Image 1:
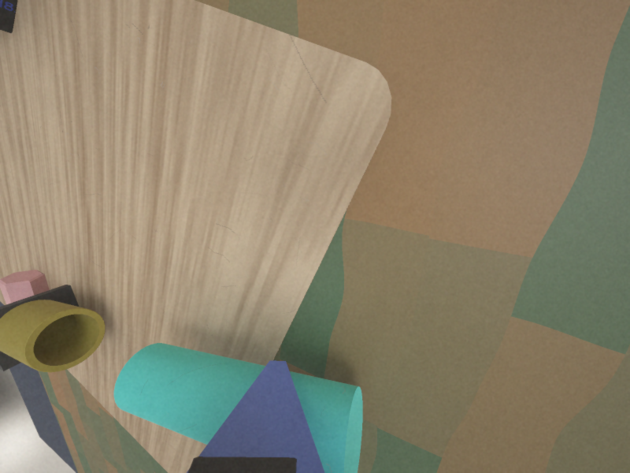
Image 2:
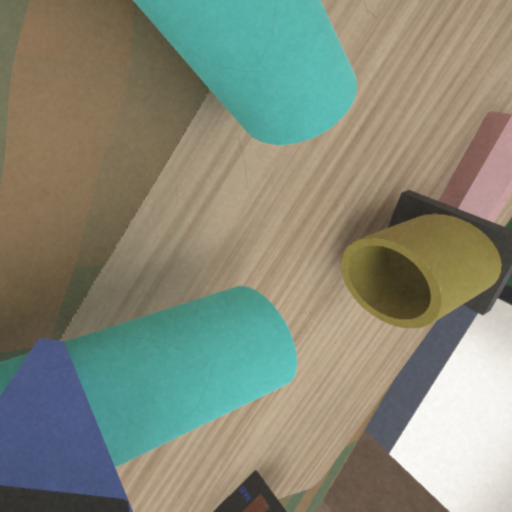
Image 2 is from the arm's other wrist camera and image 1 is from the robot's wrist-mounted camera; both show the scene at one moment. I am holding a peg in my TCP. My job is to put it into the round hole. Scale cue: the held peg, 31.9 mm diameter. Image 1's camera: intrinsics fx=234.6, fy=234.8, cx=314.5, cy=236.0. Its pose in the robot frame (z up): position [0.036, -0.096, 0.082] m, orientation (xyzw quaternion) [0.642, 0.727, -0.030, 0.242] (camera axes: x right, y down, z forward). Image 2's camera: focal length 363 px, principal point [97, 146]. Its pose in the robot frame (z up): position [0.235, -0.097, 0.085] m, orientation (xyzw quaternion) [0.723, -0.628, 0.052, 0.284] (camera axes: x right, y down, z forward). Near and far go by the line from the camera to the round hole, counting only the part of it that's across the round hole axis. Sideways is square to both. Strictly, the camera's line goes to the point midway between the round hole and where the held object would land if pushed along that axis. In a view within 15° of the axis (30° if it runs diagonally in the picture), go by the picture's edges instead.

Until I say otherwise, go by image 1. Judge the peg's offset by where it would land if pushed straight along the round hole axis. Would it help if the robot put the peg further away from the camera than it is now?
No
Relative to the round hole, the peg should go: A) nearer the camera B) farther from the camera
A
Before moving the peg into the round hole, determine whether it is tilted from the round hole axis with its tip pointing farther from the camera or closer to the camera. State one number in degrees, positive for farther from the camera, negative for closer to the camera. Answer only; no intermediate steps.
-1.3
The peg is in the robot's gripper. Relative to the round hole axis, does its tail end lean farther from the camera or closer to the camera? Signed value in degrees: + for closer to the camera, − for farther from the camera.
-1.3
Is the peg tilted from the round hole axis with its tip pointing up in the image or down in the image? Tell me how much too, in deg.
2.3° down
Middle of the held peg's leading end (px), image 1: [148, 375]
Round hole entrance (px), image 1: [69, 339]
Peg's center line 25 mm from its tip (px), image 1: [182, 385]
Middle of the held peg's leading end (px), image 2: [256, 333]
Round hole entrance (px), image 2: [385, 281]
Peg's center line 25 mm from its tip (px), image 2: [197, 356]
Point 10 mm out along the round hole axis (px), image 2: [372, 287]
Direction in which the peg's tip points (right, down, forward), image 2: [0.92, -0.10, 0.38]
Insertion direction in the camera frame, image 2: [0.90, -0.12, 0.42]
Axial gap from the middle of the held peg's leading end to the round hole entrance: 82.1 mm
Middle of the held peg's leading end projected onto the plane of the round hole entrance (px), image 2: [390, 271]
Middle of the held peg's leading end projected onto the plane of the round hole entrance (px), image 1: [72, 346]
